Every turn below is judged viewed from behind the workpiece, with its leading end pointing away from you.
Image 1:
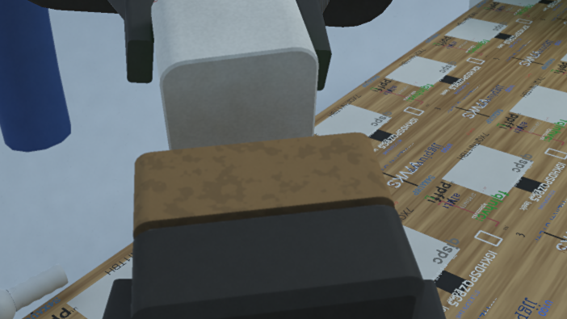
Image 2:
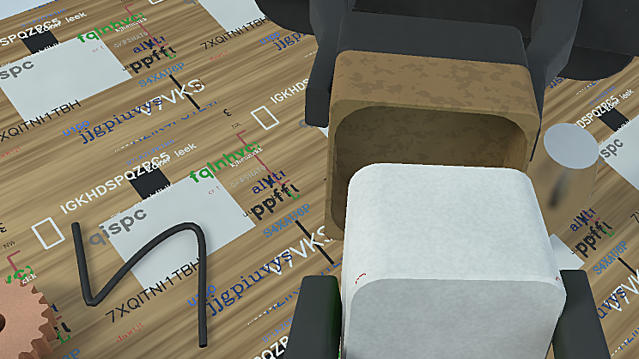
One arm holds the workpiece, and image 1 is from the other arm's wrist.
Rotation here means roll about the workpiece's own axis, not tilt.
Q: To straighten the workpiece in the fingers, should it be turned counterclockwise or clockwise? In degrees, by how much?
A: 9° counterclockwise
